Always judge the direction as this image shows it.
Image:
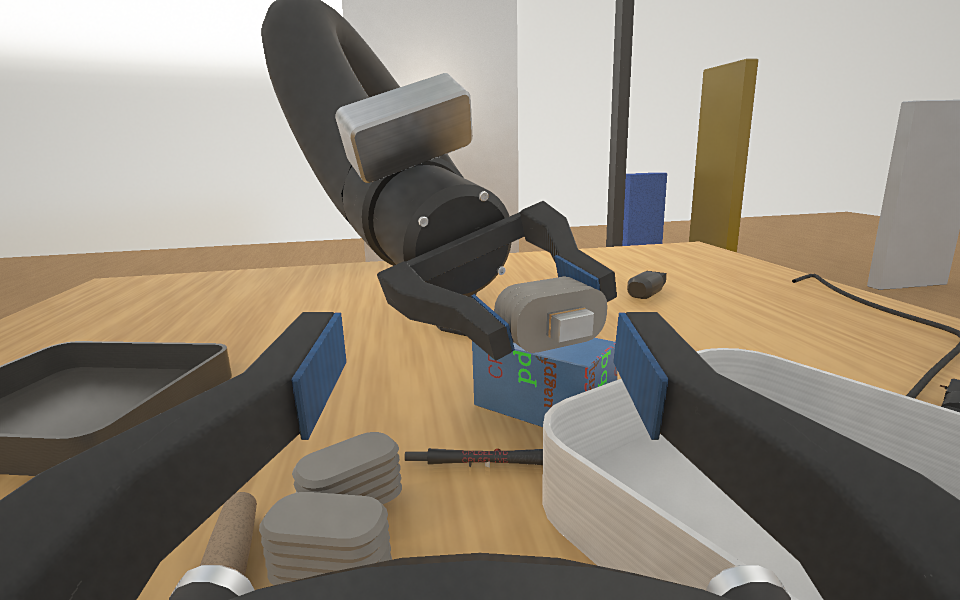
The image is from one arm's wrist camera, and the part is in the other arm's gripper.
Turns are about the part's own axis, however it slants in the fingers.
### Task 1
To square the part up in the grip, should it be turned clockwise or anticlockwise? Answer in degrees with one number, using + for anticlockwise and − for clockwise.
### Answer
17

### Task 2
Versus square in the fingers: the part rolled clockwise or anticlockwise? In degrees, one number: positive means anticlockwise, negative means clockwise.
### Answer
-17
